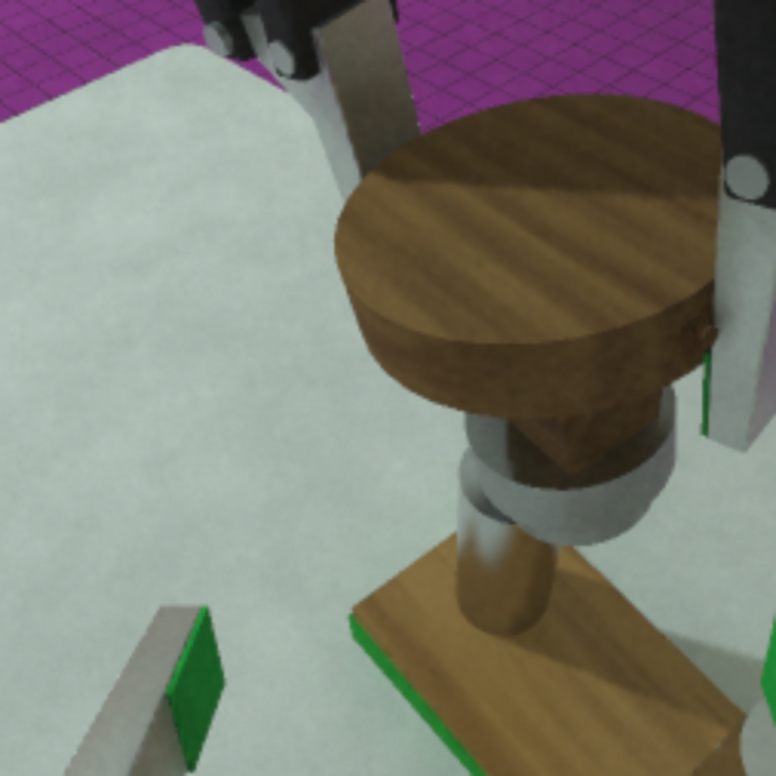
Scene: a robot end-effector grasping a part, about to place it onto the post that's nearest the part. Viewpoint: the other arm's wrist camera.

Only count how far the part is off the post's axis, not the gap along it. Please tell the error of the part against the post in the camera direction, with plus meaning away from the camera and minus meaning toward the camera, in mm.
-5.4 mm
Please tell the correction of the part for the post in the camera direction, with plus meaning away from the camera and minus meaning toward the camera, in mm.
+5.4 mm
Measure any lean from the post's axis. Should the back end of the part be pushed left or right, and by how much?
Right, 13°
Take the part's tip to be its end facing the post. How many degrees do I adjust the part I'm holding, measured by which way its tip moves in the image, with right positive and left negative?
-13°
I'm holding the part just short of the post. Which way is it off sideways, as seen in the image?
Right.
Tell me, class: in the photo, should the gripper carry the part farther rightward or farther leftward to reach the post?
It should carry it farther leftward.
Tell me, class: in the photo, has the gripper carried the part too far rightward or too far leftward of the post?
It has carried it too far rightward.
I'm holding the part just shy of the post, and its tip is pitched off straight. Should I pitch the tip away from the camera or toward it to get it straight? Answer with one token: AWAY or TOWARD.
AWAY
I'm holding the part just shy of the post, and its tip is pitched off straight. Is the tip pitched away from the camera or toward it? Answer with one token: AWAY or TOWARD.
TOWARD
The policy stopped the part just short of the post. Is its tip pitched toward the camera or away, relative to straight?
Its tip is pitched toward the camera.
